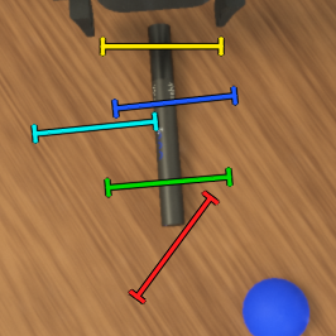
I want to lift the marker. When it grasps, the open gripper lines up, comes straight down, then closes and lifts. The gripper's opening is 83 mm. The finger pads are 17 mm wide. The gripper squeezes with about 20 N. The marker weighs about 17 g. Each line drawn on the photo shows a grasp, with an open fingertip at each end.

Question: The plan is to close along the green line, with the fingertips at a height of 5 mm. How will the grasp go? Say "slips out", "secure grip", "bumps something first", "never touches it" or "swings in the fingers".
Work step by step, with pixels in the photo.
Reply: Open fingertips: (107, 187) and (229, 176)
Way in: clear.
The fingers overlap it by 11 mm from their tips.
Width at the pads: 15 mm
Once gripped, the pads press on it head-on.
Weight: about 17 g
Center of mass: (165, 123), 41 mm horizontally from the middle of where it's gripped
The pads can hold that.
Answer: secure grip
